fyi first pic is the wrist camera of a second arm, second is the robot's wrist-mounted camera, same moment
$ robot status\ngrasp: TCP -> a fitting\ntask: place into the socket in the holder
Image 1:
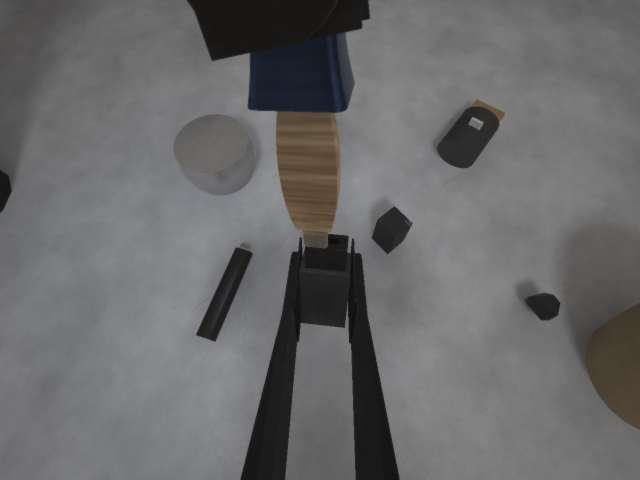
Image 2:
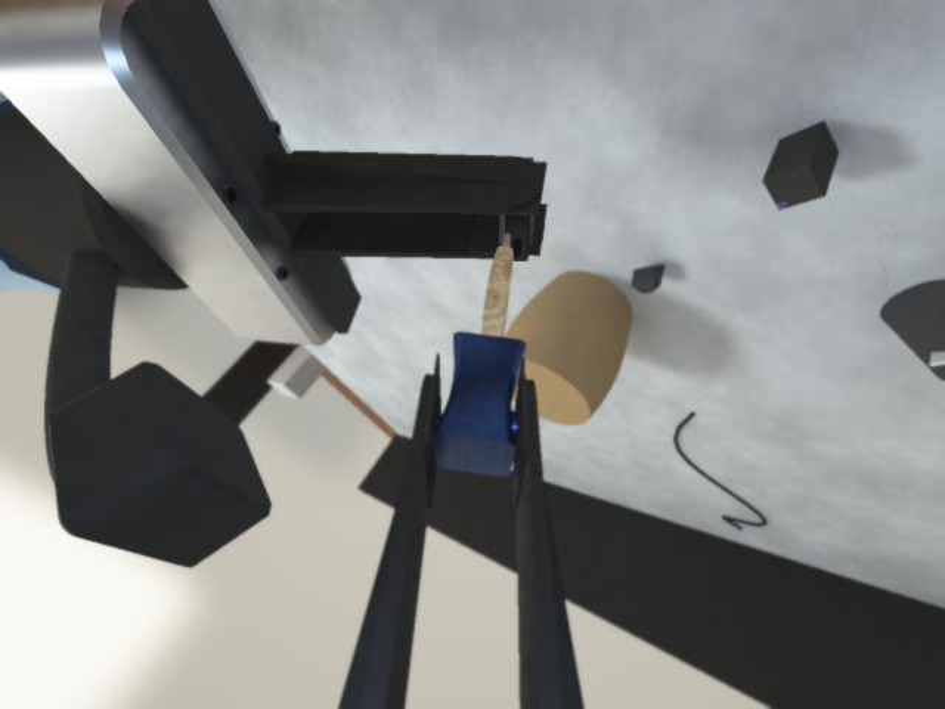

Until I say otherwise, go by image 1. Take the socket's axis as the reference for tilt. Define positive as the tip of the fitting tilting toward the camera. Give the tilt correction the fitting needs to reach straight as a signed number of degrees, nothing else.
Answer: 5

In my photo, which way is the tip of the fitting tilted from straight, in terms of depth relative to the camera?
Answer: Away from the camera

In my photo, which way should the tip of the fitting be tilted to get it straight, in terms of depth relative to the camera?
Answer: Toward the camera

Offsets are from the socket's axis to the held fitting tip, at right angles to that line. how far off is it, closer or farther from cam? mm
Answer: closer, 2.6 mm

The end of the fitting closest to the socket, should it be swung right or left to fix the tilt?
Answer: It should be swung left.

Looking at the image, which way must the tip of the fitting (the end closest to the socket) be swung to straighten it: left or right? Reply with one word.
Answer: left

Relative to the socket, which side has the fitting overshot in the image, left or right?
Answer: Left

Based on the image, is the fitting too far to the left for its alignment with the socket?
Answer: Yes
